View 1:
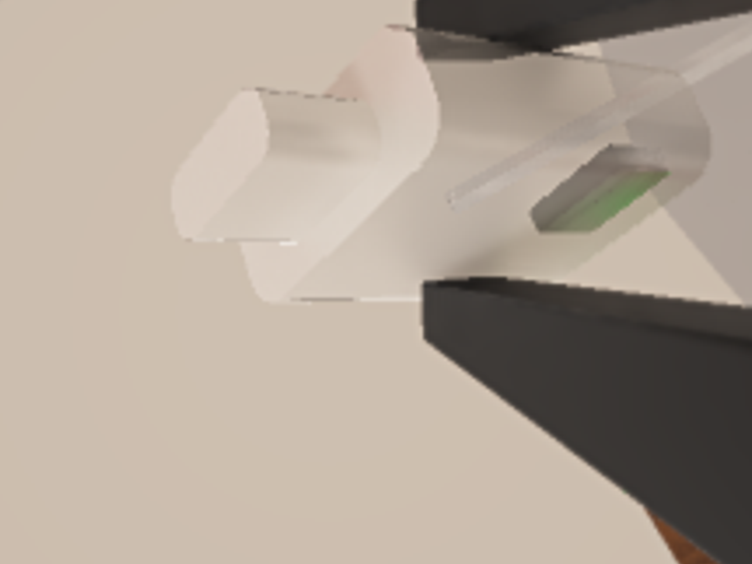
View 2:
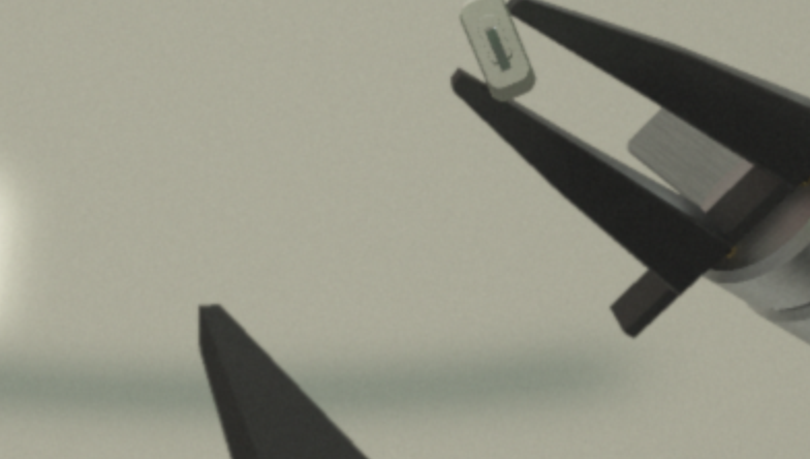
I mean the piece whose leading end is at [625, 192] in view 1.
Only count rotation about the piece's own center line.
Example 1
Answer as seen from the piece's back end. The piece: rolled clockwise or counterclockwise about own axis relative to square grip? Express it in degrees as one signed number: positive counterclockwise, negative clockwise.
31.6
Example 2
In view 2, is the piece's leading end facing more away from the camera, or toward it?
Toward
